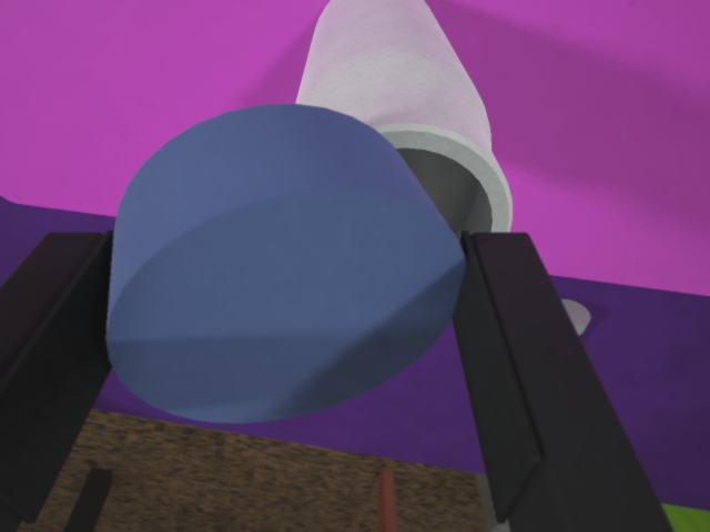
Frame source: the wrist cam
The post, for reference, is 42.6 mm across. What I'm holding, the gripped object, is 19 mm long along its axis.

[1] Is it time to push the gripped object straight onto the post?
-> No. Tilt the gripped object's rear end 17.5° left and 5.5° toward the camera, pivoting on its leading end. Shift the gripped object 20.6 mm right and 4.6 mm away from the camera. Then slide it straight on.
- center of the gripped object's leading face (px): (279, 242)
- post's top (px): (397, 234)
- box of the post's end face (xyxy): [288, 131, 508, 309]
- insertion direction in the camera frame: [0.00, -0.66, 0.76]
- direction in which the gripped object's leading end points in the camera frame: [-0.30, -0.70, 0.65]
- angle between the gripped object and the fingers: 18.4°
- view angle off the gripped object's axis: 43.3°
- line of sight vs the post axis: 36.9°
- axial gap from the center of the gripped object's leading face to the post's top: 9.6 mm
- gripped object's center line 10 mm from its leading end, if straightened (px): (270, 283)
